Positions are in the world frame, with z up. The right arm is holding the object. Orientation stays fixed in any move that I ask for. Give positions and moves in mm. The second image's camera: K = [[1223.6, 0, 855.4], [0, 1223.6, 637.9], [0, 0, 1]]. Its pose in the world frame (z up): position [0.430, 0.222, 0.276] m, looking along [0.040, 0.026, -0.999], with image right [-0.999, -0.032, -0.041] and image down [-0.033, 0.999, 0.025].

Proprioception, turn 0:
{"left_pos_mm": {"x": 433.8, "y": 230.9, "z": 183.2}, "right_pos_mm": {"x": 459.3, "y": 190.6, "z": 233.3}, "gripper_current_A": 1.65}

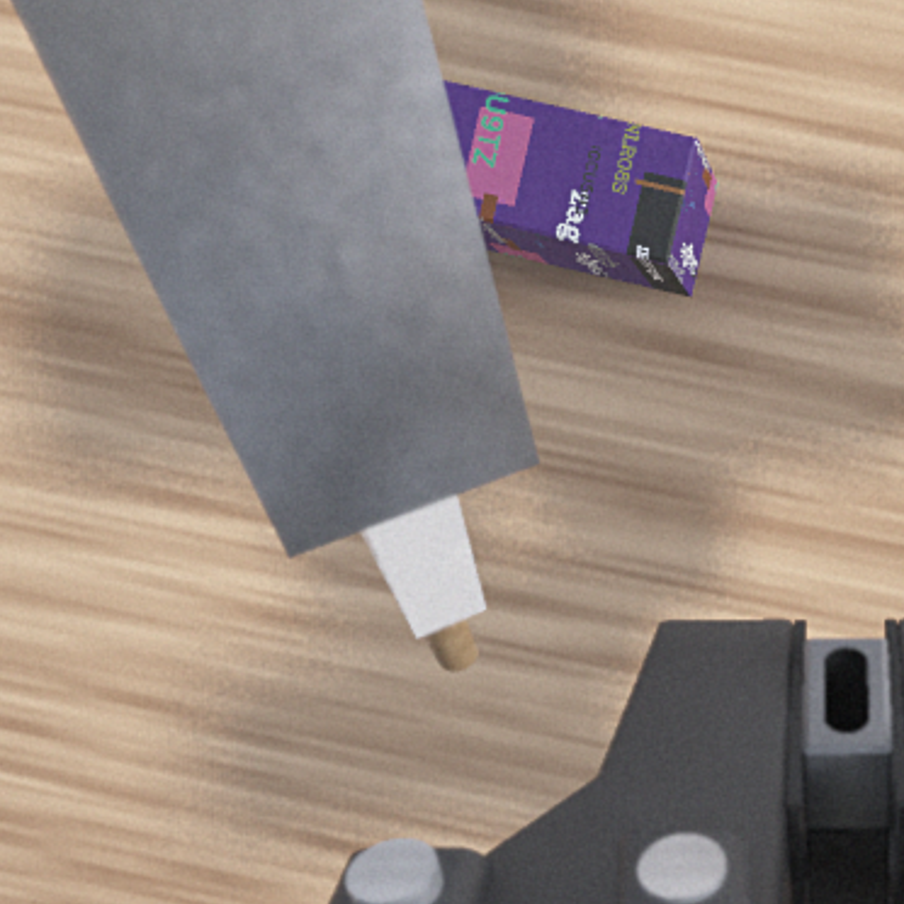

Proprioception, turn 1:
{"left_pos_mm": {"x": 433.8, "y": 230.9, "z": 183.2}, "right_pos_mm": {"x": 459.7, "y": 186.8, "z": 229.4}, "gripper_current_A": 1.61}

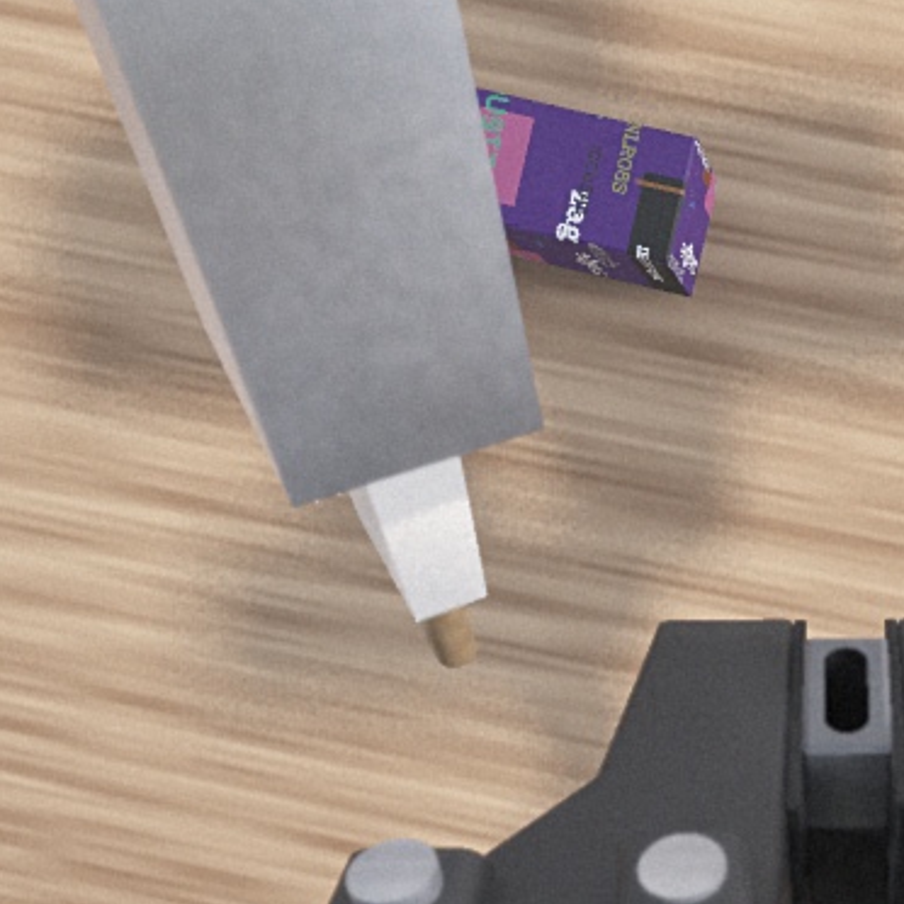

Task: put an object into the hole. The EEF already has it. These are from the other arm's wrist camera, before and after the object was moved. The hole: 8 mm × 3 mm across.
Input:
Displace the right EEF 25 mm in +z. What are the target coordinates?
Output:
{"x": 459.7, "y": 186.8, "z": 254.4}
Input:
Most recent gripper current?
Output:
1.61 A
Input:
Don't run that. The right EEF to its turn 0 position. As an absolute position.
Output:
{"x": 459.3, "y": 190.6, "z": 233.3}
